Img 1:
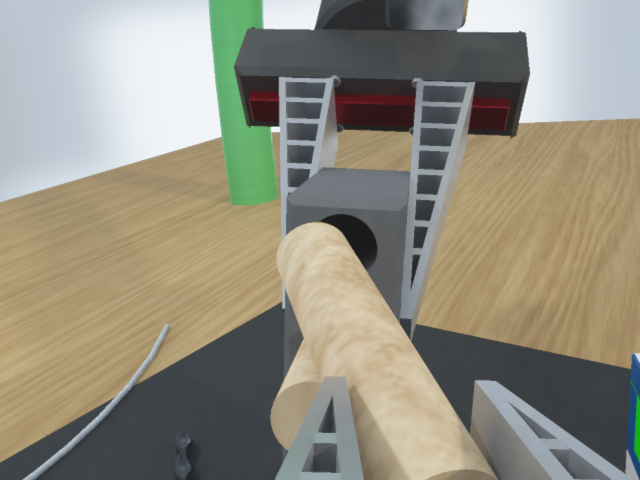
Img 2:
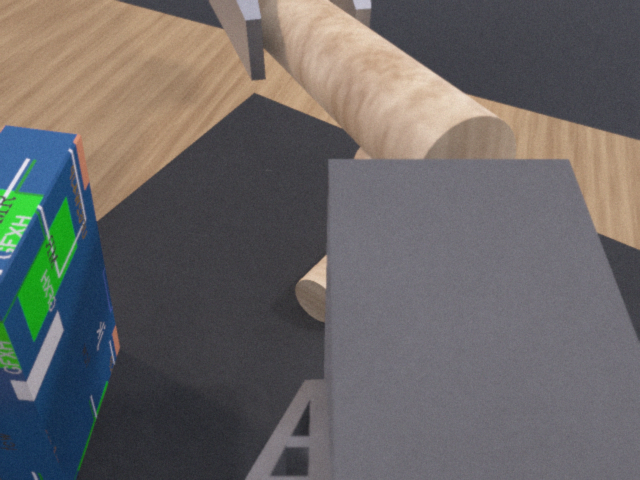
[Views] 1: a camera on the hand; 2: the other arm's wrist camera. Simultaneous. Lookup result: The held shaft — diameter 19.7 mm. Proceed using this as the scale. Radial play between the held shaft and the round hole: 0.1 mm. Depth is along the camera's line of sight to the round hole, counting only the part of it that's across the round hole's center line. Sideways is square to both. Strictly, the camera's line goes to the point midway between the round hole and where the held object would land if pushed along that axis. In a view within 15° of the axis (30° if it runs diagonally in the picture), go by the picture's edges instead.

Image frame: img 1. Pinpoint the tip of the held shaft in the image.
(312, 256)
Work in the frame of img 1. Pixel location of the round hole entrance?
(341, 248)
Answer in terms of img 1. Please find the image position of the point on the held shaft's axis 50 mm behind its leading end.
(371, 373)
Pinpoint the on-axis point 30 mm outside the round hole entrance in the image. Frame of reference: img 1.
(325, 280)
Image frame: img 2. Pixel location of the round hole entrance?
(435, 214)
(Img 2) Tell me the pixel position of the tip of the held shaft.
(466, 170)
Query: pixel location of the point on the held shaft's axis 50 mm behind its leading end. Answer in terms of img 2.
(341, 65)
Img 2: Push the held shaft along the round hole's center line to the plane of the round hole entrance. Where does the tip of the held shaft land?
(476, 213)
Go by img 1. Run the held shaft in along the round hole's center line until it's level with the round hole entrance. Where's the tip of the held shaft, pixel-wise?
(318, 247)
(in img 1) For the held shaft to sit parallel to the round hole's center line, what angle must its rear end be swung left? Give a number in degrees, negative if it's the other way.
26.0
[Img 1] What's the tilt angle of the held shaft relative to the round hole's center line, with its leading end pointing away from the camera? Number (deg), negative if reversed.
-0.4
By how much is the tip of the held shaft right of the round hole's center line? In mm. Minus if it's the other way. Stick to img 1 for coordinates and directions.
-5.8
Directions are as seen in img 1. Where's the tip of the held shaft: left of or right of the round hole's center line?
Left
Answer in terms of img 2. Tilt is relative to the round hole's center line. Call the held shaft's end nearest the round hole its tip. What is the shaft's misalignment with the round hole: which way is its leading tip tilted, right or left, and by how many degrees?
Right, 25.5 degrees
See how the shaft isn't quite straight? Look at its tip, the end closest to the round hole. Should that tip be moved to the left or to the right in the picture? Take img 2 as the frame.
Left
